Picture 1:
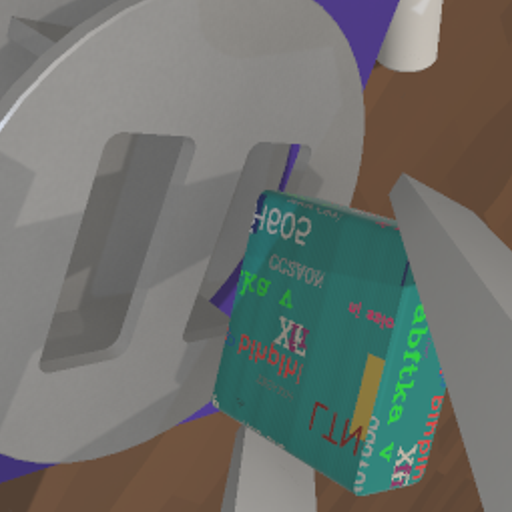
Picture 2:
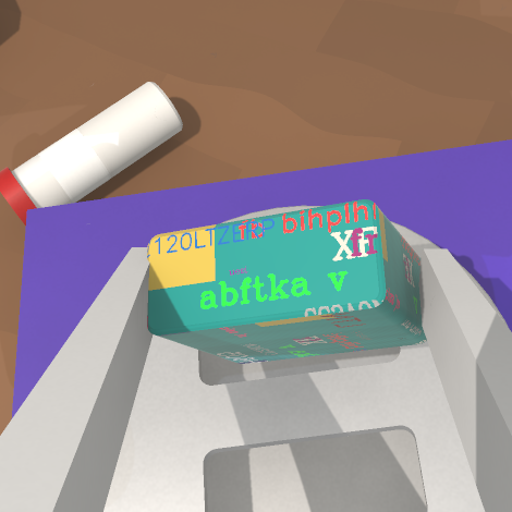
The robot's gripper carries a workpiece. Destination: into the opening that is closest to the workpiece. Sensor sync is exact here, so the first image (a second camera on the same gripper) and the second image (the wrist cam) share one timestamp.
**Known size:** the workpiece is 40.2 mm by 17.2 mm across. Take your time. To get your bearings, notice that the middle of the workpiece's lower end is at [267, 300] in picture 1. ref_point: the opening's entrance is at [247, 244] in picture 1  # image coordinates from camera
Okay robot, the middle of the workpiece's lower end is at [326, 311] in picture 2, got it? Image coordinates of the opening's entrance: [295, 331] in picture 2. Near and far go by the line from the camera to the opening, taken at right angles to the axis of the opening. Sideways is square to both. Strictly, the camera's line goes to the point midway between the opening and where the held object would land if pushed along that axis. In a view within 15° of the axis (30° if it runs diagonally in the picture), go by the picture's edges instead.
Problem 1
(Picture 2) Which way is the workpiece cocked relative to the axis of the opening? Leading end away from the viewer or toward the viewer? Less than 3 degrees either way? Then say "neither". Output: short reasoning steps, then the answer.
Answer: Leading end at [326, 311]
30 mm back along its center line: [270, 276]
If it were straight, that would be at [312, 242]
The difference has a component of 18.9 px toward the viewer
At about 5.46 px/mm, that's 18.9 / 5.46 = 3.5 mm
Its rear end leans asin(3.5 / 30) = 7° that way, so its leading end points away from the viewer
Answer: Away

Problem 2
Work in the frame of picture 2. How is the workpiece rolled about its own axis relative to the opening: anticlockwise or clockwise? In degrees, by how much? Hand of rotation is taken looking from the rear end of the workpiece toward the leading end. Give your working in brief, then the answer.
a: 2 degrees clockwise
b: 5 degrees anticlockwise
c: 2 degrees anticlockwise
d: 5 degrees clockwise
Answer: Across its leading end, its midline runs from [324, 272] to [329, 350]
Matched to the opening, that would run from [320, 273] to [332, 350]
So it's rolled about 5° clockwise
Answer: d

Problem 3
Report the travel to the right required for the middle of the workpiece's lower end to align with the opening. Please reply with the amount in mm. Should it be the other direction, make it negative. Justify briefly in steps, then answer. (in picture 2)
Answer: Leading end at [326, 311], opening at [295, 331]
Gap along the axis ≈ 8.4 mm
Pushed straight in, it lands at [329, 326]
Its miss has a component of 34.3 px to the right
Scale that way ≈ 4.88 px/mm
Offset = 34.3 / 4.88 = 7.0 mm
Answer: -7.0

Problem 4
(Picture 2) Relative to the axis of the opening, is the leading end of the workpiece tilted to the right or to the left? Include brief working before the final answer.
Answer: Leading end at [326, 311]
30 mm back along its center line: [270, 276]
If it were straight, that would be at [312, 242]
The difference has a component of 49.0 px to the left
At about 6.08 px/mm, that's 49.0 / 6.08 = 8.1 mm
Its rear end leans asin(8.1 / 30) = 16° that way, so its leading end points to the right
Answer: Right
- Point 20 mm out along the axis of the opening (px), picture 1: [327, 299]
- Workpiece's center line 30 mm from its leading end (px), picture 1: [392, 355]
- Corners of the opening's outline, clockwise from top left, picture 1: [252, 141], [315, 145], [243, 330], [179, 344]
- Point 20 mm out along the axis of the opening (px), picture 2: [283, 293]
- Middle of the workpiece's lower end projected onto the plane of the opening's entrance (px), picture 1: [235, 277]
